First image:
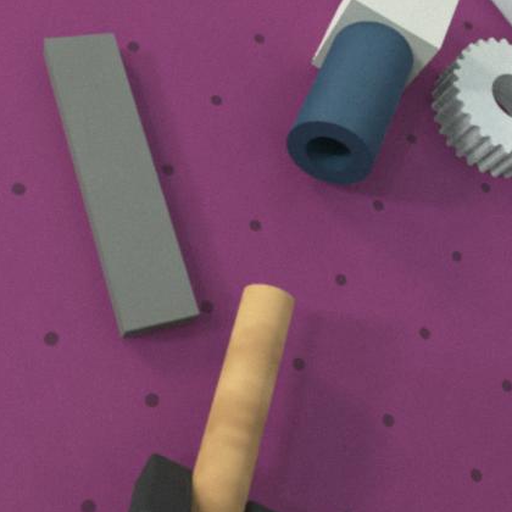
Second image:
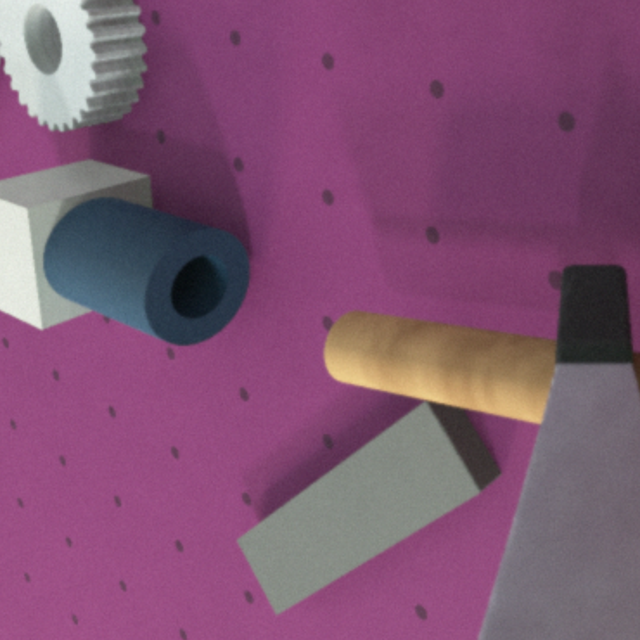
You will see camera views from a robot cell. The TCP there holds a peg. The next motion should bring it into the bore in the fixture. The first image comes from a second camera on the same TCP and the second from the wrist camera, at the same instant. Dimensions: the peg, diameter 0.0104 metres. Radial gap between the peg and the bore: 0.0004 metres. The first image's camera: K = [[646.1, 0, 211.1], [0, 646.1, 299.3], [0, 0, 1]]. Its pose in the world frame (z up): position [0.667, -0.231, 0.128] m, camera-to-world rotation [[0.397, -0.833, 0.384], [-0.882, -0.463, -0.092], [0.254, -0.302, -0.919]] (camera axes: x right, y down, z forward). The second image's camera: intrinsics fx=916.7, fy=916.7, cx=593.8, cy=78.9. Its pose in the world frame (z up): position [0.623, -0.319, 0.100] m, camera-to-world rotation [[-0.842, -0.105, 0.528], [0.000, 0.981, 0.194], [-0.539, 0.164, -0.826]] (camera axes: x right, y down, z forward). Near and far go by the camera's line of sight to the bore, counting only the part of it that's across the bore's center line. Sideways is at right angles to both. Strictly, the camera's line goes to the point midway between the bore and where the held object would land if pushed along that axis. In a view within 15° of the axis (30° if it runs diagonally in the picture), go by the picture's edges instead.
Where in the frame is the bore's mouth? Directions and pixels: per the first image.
(328, 154)

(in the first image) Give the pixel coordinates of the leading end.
(269, 296)

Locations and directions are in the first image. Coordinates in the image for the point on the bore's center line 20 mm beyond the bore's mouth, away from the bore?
(298, 224)

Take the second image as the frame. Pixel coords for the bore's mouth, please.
(200, 286)

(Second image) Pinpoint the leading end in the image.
(352, 346)

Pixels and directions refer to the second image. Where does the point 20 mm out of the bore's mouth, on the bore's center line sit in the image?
(276, 314)

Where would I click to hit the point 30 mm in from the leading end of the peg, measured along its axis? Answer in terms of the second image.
(508, 374)

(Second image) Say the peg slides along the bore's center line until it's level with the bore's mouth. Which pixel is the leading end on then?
(193, 287)

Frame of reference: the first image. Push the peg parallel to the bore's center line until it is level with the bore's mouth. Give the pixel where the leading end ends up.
(332, 152)

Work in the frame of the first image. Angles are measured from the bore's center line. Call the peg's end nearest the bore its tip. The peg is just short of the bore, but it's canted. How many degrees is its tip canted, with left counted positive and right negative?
+8°

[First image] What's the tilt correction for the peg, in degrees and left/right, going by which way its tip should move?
8° right

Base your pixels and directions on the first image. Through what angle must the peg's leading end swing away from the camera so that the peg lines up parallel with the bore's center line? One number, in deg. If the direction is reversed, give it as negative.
1

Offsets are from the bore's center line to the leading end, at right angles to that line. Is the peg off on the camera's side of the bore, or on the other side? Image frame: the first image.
the camera's side

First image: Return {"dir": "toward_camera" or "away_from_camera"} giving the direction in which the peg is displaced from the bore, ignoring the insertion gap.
{"dir": "toward_camera"}

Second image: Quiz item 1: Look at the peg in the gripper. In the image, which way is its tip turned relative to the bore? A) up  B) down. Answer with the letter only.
B
